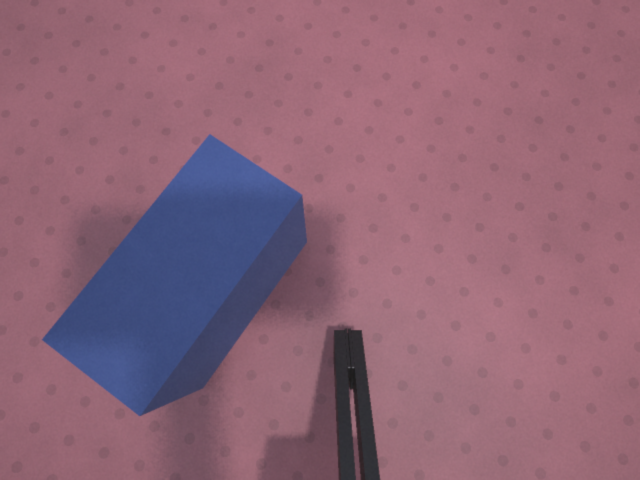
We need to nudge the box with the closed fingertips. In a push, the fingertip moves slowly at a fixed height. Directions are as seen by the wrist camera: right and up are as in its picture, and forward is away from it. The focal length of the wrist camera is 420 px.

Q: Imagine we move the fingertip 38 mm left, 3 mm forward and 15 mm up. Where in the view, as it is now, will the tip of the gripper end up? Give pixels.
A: (234, 293)

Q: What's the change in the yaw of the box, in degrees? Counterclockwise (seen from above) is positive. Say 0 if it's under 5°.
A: 0

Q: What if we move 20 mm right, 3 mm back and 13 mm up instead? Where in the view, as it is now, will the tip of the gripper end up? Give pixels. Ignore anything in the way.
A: (408, 300)
